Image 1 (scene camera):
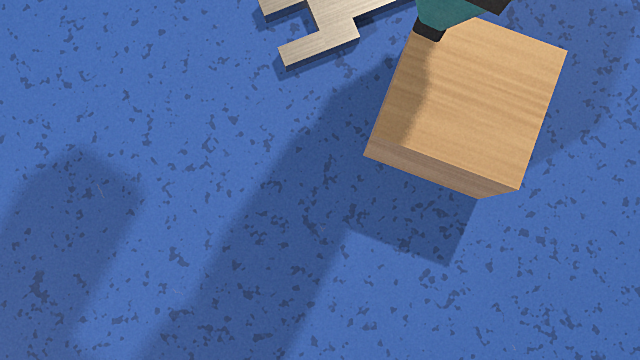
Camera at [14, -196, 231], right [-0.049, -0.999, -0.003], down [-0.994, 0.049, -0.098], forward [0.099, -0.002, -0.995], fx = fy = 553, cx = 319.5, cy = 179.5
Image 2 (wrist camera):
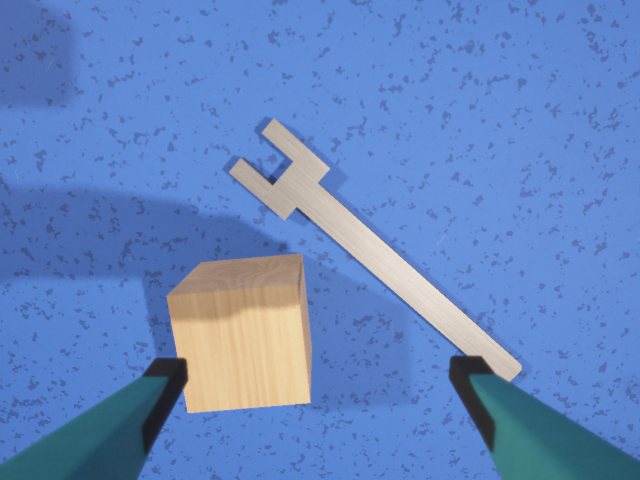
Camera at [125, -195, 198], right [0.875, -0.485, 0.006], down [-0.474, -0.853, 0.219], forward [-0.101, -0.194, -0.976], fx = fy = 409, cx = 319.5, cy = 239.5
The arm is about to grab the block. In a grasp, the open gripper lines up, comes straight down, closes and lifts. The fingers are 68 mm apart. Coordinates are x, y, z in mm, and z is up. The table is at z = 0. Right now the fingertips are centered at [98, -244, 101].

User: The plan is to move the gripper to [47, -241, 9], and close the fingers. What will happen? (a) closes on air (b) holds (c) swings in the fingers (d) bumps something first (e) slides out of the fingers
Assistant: d
